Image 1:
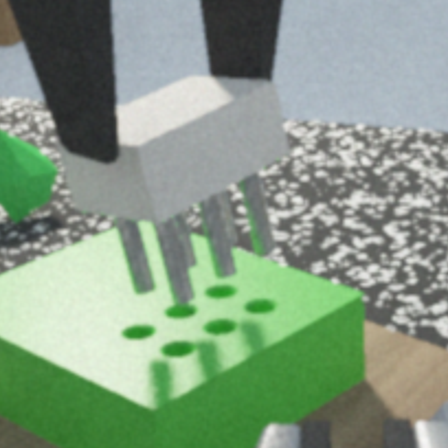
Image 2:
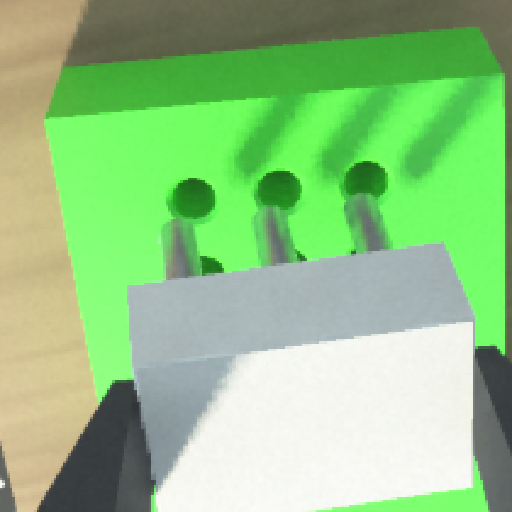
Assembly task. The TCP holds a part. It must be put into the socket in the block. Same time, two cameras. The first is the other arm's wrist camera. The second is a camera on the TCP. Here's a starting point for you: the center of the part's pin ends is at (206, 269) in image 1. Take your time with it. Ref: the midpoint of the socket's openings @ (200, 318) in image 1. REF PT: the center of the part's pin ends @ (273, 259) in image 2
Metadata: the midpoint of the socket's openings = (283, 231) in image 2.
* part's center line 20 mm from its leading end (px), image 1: (184, 180)
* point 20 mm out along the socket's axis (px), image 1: (192, 232)
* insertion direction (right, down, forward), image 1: [0.03, 0.90, 0.44]
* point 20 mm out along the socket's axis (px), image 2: (289, 298)
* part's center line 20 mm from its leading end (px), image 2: (293, 350)
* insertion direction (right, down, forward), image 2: [-0.03, -0.51, 0.86]
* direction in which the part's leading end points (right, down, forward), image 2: [-0.12, -0.60, 0.79]
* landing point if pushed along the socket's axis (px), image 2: (271, 223)
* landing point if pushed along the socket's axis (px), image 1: (210, 317)
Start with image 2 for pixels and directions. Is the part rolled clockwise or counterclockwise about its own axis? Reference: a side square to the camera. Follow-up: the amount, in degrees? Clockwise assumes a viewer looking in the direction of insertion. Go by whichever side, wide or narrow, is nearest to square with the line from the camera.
6° clockwise
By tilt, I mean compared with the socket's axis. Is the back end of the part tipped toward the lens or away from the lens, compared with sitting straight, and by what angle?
Away from the lens, 7°
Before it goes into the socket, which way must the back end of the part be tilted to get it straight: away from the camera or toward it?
The back end must be tilted 7° toward the camera.
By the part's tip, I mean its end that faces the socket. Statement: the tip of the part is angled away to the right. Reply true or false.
false
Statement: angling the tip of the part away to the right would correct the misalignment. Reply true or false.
true
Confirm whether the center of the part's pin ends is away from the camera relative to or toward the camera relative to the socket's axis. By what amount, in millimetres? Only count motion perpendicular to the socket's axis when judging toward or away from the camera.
1.3 mm toward
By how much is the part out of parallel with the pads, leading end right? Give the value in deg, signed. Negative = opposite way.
-5
